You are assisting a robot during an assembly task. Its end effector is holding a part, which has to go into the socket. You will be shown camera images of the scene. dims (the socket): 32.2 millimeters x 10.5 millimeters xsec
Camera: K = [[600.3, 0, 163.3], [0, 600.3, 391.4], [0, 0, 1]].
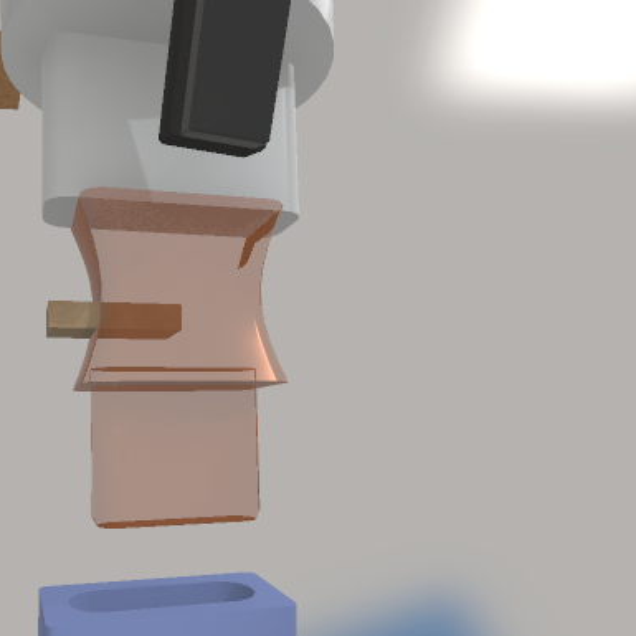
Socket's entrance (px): (164, 595)
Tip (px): (178, 521)
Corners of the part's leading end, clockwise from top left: (95, 522), (246, 514), (261, 520), (100, 529)
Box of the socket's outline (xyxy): [68, 581, 254, 612]
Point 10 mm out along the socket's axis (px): (164, 536)
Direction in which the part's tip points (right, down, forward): [0.02, 1.00, -0.06]
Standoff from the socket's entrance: 12 mm
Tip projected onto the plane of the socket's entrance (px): (177, 594)

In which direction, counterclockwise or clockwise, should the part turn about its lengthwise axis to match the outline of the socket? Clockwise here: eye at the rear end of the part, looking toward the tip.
Counterclockwise

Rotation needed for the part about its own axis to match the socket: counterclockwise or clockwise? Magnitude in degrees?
2 degrees counterclockwise

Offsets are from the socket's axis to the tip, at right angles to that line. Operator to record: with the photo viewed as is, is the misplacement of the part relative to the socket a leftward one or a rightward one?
Rightward

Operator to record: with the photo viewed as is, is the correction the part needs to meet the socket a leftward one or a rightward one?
Leftward

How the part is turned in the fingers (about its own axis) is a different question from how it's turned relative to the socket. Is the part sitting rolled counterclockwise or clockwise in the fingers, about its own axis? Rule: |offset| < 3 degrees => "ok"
ok

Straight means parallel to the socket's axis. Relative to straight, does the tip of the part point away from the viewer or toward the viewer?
toward

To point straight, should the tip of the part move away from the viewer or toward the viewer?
away
